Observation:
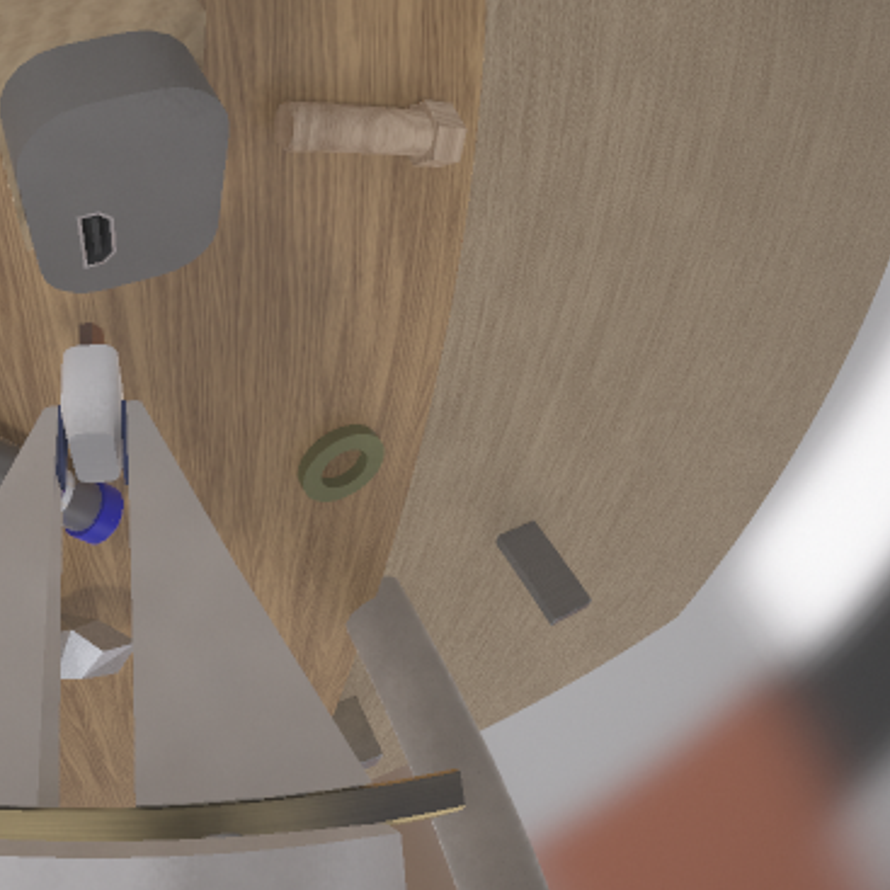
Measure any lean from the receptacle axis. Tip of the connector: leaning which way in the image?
Right
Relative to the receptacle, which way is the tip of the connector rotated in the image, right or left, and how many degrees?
Right, 12 degrees
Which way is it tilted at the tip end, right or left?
right
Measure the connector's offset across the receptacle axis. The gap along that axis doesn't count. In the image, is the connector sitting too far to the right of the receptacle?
No
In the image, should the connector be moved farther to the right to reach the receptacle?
Yes
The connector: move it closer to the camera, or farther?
Closer
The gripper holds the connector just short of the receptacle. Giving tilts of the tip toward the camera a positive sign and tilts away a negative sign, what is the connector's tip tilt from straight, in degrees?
-17°
